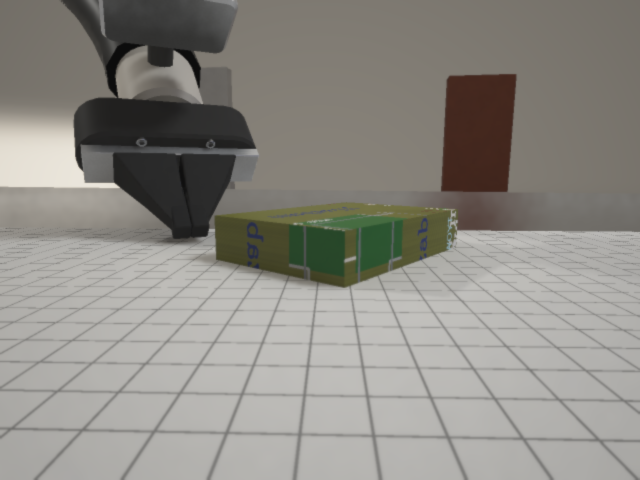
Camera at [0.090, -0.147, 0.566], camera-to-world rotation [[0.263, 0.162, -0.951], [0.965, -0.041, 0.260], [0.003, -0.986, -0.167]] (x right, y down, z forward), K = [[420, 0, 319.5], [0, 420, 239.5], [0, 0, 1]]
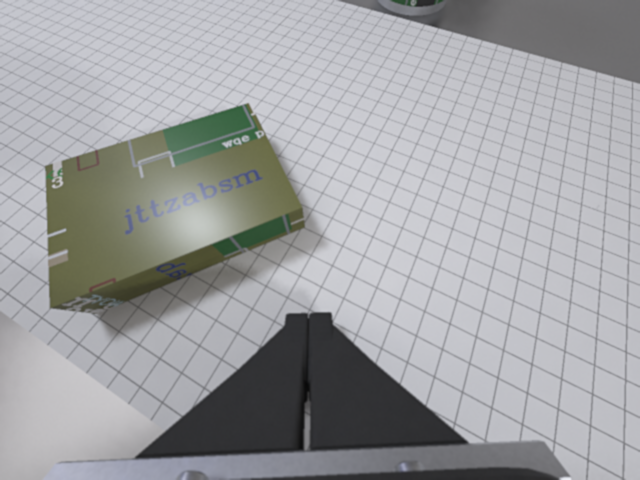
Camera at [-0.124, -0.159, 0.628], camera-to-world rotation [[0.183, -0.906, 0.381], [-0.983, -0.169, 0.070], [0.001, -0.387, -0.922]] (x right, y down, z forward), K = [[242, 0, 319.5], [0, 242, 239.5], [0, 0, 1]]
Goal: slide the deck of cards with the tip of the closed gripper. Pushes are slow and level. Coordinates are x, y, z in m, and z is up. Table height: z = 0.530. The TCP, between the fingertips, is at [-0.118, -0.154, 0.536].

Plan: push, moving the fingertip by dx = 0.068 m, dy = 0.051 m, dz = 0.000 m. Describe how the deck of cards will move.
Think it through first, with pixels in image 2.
The push goes from [309, 321] to [234, 155].
In image 2, it goes mostly up.
The center of mass is at [180, 197]. Projected to the push's height, it's at [184, 202].
The push's line passes right of the center of mass.
Pushing up, right of the center of mass, turns it counterclockwise.
Answer: It slides, and turns counterclockwise by about 45° (seen from above).
